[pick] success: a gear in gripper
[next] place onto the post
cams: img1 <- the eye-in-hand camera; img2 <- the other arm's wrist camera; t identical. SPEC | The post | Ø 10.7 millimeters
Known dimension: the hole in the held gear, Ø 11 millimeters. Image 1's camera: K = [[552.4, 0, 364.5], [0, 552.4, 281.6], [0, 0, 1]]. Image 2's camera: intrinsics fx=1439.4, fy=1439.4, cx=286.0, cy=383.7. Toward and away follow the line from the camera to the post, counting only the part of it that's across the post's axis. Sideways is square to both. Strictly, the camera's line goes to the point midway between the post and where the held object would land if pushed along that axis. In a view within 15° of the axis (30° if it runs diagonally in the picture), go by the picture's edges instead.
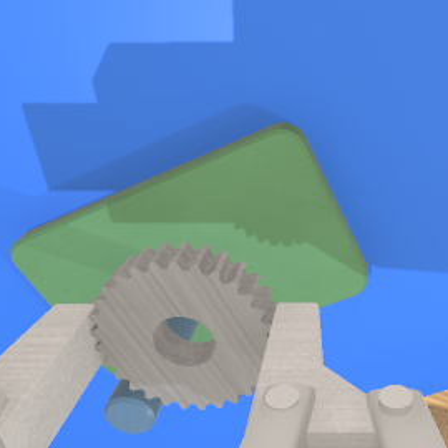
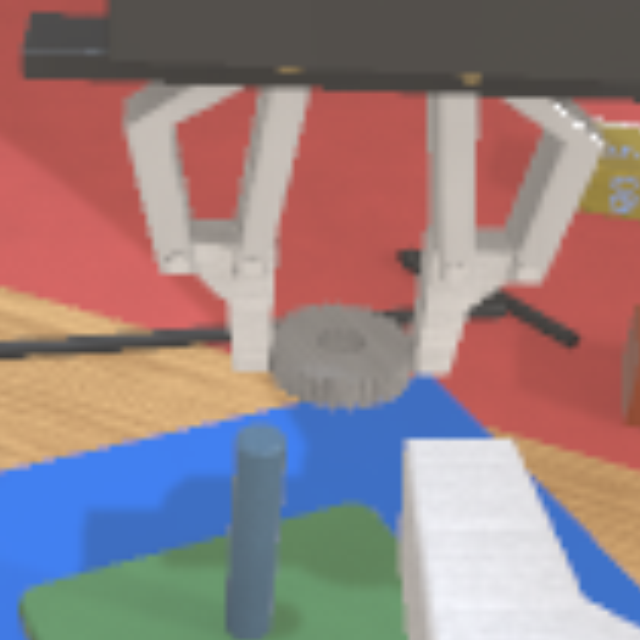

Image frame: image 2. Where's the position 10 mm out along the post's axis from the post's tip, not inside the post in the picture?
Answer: (264, 396)

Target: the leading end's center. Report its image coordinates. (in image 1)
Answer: (195, 319)

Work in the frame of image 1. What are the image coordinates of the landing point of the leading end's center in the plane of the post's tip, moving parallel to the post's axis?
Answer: (195, 318)

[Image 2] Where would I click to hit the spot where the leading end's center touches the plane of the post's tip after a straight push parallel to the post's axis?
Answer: (338, 368)

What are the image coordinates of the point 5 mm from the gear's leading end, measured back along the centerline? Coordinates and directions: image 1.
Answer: (187, 335)

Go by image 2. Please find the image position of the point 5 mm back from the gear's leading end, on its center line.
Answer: (340, 349)

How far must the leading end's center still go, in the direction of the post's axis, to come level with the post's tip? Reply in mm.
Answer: 0.2 mm

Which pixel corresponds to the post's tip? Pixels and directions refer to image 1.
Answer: (128, 418)

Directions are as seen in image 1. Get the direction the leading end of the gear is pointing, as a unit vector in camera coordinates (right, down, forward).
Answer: [0.00, -0.52, 0.85]

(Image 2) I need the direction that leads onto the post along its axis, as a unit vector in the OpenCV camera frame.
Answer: [-0.07, 0.82, 0.56]

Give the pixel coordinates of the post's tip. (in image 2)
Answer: (261, 436)

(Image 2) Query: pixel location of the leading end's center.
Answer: (338, 368)

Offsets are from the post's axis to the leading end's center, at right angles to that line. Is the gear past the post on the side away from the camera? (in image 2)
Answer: Yes

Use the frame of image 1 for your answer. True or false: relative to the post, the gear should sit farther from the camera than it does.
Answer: True
